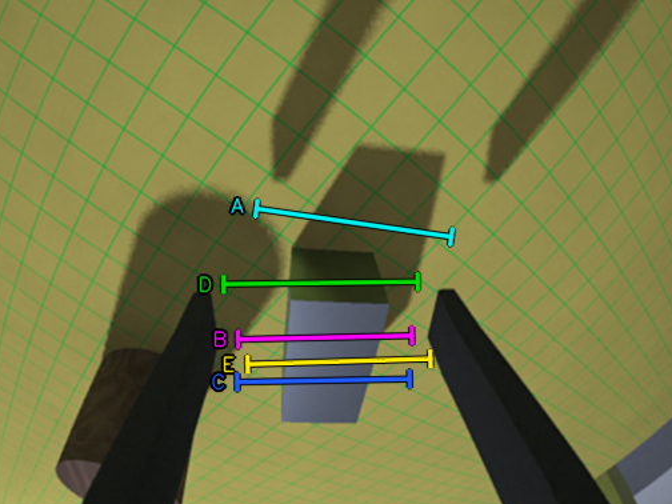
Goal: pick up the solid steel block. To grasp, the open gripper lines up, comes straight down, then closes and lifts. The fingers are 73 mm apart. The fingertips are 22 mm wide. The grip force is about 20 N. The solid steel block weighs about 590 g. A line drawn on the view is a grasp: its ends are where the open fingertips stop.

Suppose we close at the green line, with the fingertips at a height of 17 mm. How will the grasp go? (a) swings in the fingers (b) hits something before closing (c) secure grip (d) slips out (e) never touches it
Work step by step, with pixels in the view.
Open fingertips: [223, 284] and [417, 281]
Way in: clear.
The fingers overlap it by 17 mm from their tips.
Width at the pads: 32 mm
Once gripped, the pads press on it head-on.
Weight: about 590 g
Center of mass: [325, 342], 29 mm horizontally from the middle of where it's gripped
The pads can hold that.
Answer: c
